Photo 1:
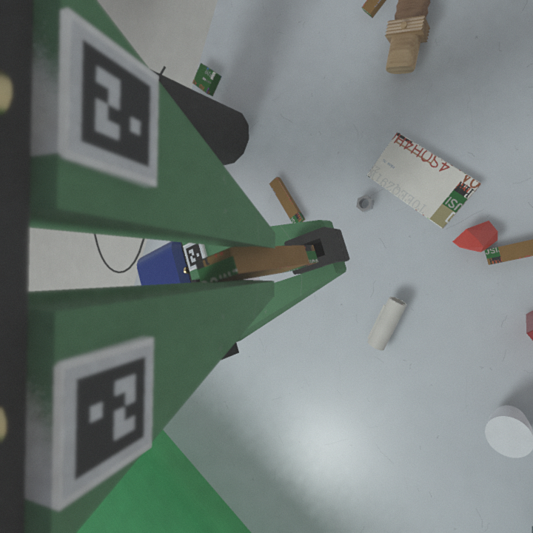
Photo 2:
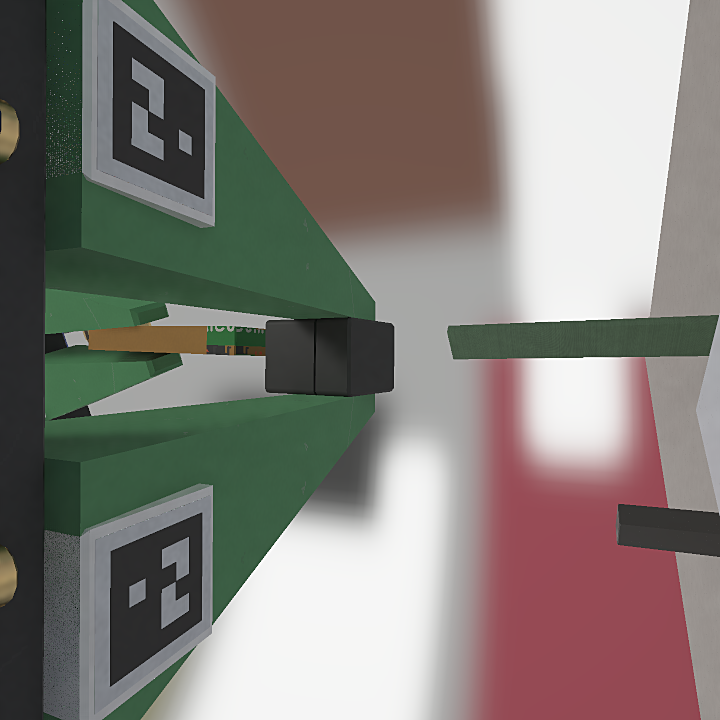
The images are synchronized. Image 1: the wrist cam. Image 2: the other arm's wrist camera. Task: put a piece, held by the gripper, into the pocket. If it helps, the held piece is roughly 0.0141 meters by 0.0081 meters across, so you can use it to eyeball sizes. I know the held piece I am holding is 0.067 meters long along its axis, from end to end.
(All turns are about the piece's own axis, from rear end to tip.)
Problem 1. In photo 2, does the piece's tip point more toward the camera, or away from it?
Toward
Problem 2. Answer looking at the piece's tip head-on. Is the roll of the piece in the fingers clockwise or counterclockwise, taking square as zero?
Clockwise
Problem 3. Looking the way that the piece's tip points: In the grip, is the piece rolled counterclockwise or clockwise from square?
Counterclockwise
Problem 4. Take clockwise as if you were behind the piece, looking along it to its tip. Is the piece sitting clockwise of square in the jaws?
No
